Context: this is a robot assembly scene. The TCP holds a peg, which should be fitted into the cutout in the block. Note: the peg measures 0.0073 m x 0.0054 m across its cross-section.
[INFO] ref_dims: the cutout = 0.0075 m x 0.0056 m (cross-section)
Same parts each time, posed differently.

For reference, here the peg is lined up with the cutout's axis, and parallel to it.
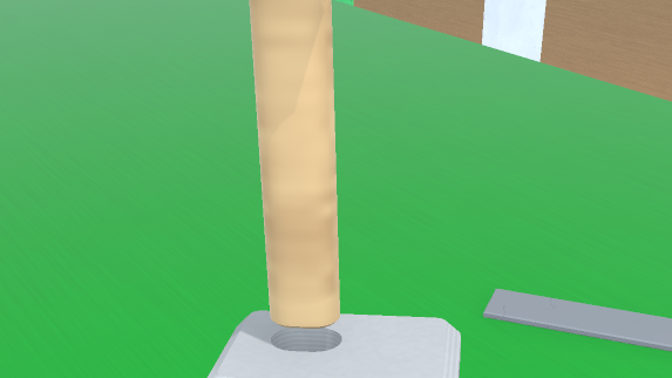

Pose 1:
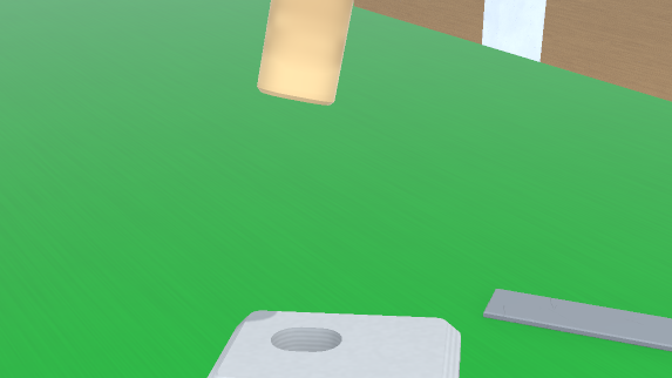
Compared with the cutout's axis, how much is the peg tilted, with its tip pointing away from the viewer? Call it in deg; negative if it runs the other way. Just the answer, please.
-7

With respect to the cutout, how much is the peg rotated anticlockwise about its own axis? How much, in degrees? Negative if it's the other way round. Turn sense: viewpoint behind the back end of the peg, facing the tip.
23
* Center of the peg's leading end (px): (295, 98)

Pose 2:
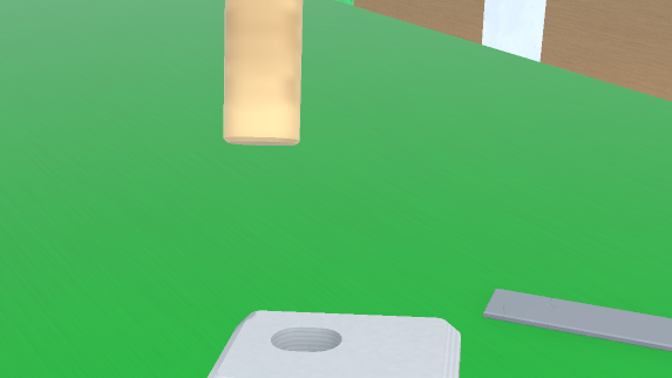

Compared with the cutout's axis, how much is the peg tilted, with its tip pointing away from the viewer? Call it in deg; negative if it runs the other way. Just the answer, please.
-18

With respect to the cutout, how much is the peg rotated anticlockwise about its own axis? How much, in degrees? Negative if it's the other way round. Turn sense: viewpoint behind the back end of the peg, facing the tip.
0
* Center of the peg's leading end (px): (261, 143)
